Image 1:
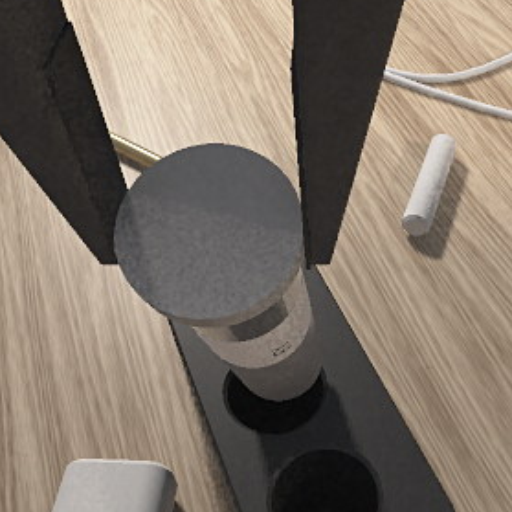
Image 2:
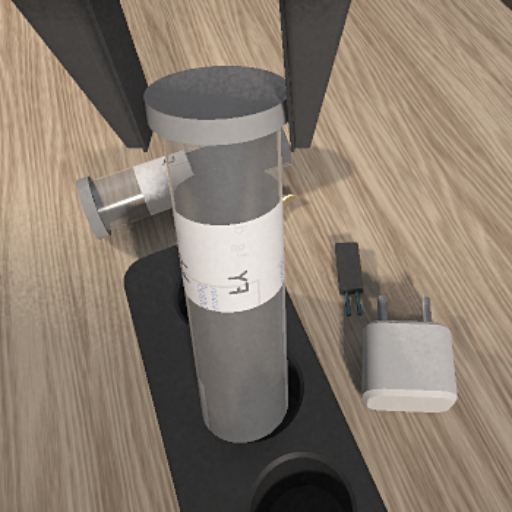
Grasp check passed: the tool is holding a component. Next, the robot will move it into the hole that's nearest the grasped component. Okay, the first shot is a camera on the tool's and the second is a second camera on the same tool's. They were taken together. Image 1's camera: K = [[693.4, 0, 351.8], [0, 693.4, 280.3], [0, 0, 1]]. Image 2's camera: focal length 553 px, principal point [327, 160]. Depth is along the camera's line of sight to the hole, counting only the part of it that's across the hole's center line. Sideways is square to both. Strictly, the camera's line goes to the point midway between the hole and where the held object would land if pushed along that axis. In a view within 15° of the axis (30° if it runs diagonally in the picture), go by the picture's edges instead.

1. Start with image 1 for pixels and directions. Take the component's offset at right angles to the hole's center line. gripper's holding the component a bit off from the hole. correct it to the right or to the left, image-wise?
to the left

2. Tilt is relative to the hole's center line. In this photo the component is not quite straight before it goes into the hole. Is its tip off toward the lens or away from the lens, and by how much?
Away from the lens, 20.8°

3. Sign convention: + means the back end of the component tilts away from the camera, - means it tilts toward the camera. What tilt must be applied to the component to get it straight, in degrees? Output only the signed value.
+20.8

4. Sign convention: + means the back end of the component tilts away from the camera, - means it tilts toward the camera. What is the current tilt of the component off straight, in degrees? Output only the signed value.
-20.8

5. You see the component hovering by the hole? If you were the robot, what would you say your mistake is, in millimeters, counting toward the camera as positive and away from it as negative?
-6.4 mm

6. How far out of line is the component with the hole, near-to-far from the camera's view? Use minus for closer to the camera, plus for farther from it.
+6.4 mm

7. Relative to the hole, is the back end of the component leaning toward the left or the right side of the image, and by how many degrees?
Toward the left side, 5.0 degrees

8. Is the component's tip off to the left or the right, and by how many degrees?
The right, 5.0°
